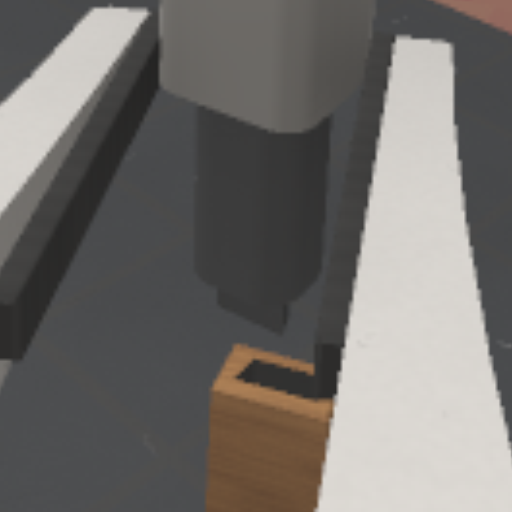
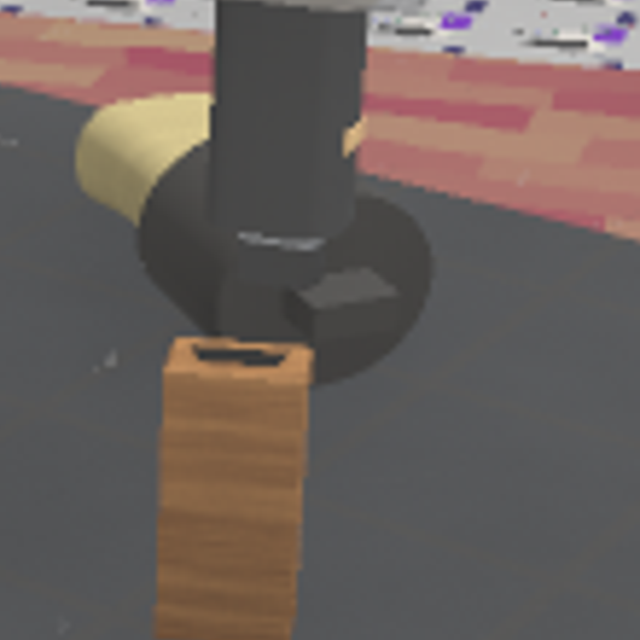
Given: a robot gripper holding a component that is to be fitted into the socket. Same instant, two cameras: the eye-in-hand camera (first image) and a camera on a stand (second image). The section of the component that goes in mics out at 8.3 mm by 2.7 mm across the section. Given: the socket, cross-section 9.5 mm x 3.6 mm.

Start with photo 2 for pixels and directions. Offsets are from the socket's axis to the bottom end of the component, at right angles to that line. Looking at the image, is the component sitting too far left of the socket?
No
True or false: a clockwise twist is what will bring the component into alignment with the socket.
False
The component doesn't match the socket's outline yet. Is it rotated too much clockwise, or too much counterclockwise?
It's rotated too much clockwise.
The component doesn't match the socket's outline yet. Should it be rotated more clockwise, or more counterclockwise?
It should be rotated more counterclockwise.
